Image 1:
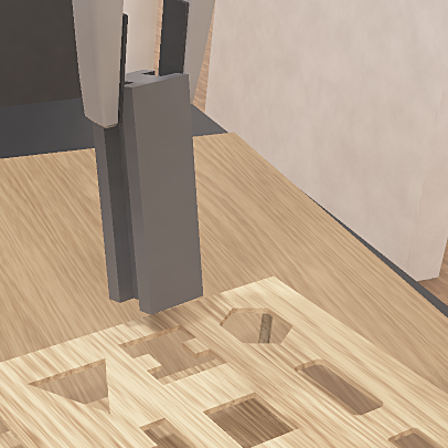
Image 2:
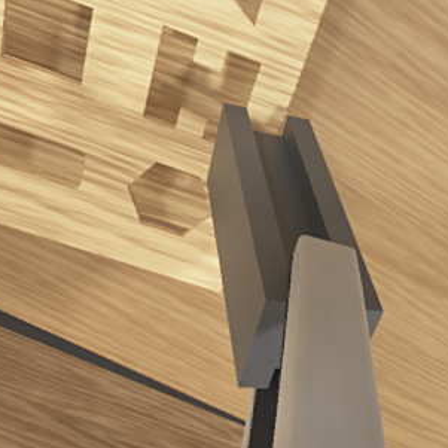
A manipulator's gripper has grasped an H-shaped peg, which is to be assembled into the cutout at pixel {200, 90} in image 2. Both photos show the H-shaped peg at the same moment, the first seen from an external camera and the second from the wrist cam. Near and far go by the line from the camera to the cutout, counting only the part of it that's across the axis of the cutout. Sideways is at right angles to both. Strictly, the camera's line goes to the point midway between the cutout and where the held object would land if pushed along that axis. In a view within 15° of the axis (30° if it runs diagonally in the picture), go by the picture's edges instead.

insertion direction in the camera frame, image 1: [-0.01, 0.86, 0.51]
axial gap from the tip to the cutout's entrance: 12 mm
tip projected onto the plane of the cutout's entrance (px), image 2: (260, 134)

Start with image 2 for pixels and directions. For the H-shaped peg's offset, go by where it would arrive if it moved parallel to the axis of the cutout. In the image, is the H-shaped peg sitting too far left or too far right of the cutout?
Right

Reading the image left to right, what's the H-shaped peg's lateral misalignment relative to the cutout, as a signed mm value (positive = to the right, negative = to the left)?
+22 mm
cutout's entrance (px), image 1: (172, 353)
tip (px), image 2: (256, 150)
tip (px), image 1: (155, 297)
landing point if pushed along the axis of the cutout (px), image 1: (153, 322)

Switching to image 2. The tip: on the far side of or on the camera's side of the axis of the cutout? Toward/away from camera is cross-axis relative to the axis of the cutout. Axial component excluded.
far side
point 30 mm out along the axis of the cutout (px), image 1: (178, 289)
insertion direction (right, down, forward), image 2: [0.02, -0.65, 0.76]

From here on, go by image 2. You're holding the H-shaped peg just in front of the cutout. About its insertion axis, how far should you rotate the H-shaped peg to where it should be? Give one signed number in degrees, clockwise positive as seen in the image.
+4°

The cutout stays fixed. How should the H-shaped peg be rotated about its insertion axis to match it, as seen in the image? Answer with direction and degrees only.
clockwise 4 degrees
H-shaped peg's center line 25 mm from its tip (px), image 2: (268, 193)

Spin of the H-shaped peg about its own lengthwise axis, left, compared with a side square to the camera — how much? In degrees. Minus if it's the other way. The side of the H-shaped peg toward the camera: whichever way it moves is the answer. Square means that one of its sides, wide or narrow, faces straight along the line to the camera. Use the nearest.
-27
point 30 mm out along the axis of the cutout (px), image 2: (184, 130)

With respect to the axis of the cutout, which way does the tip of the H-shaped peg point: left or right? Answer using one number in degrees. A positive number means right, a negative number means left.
-13
